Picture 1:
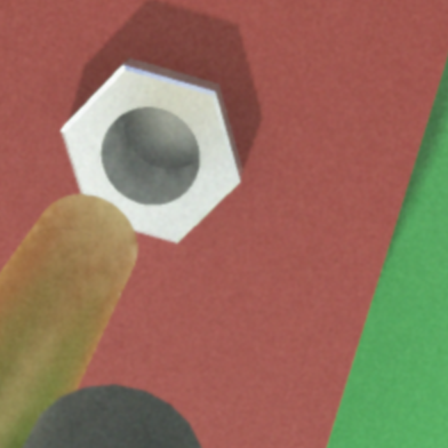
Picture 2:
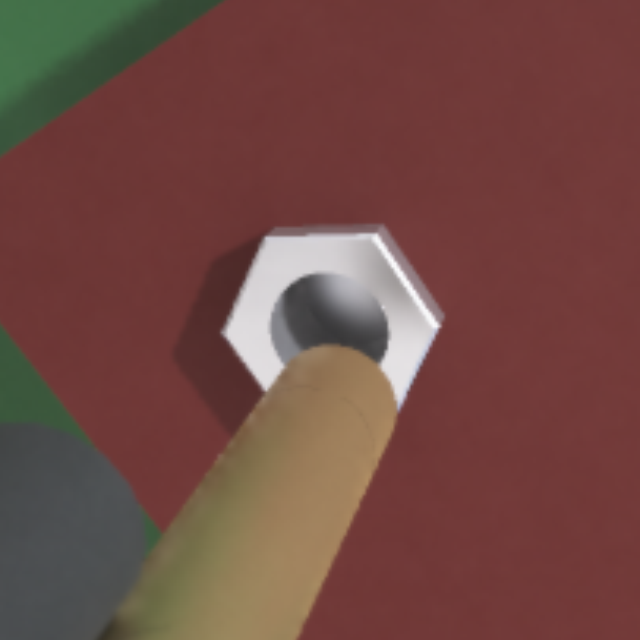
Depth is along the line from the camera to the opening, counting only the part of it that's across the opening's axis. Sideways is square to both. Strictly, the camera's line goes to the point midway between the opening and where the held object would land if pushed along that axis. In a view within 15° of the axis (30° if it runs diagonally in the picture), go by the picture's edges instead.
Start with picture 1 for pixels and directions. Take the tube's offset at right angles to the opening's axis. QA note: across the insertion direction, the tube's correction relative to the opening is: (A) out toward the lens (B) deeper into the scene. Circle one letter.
A
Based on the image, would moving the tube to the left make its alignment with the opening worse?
Yes
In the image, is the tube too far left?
Yes
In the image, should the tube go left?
No
